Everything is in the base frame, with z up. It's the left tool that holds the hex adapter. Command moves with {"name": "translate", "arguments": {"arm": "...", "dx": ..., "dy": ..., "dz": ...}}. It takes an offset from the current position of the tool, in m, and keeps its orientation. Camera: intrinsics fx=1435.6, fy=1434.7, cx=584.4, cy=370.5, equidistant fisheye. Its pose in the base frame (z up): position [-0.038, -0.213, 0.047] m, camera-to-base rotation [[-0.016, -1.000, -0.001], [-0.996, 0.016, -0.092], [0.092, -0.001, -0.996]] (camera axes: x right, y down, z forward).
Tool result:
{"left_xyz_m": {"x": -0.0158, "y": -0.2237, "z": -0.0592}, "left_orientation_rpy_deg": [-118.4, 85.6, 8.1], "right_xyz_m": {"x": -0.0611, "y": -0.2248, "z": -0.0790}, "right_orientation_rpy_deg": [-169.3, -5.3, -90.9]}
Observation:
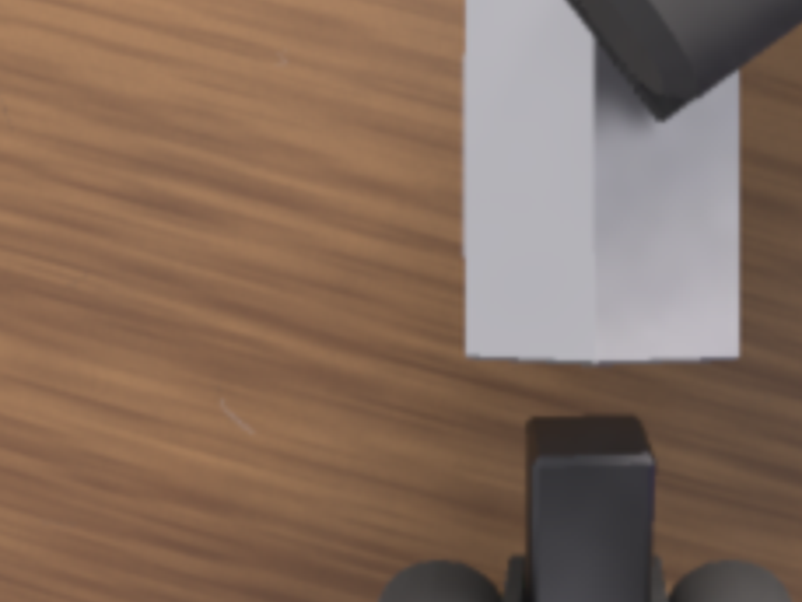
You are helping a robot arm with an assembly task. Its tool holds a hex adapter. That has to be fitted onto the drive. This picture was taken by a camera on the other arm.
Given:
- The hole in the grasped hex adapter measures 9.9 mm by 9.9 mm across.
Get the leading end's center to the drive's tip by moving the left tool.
{"name": "translate", "arguments": {"arm": "left", "dx": -0.0062, "dy": 0.0012, "dz": -0.0034}}
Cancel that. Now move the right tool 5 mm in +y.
{"name": "translate", "arguments": {"arm": "right", "dx": 0.0000, "dy": 0.0050, "dz": 0.0000}}
